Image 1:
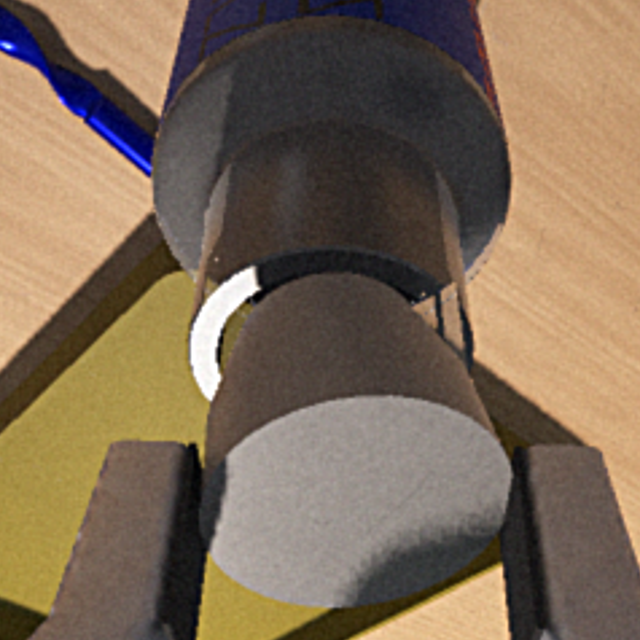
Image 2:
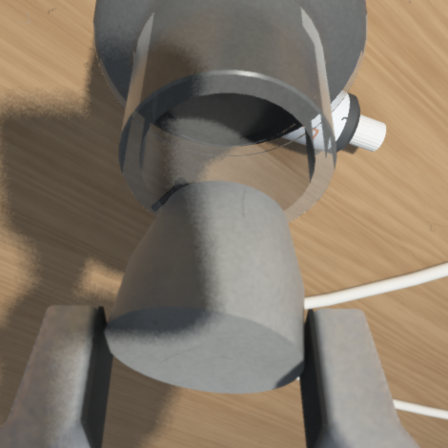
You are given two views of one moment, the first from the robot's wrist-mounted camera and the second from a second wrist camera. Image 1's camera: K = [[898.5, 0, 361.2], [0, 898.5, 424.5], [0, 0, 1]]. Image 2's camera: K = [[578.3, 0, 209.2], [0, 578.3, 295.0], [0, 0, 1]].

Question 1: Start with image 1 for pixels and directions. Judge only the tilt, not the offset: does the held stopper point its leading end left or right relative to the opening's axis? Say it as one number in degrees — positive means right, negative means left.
-7
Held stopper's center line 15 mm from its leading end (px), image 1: (346, 441)
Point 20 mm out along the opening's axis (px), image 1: (330, 490)
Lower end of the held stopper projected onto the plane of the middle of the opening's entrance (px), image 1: (330, 318)
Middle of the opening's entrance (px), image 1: (331, 361)
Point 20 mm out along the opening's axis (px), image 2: (225, 263)
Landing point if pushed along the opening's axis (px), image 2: (225, 199)
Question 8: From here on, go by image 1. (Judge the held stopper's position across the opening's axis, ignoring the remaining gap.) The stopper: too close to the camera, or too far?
Too close
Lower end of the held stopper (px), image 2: (225, 222)
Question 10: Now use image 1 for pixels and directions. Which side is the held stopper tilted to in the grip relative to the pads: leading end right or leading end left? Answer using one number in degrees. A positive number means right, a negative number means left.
-8
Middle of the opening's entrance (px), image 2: (226, 167)
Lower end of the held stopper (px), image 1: (330, 350)
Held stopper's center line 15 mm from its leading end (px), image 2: (212, 299)
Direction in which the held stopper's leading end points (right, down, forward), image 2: [0.15, -0.86, 0.49]
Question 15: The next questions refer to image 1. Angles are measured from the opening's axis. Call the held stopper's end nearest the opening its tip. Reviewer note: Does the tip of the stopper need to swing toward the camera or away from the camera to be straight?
The tip needs to swing 6° toward the camera.
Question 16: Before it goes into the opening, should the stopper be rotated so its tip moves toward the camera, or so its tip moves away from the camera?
It should be rotated so its tip moves toward the camera.
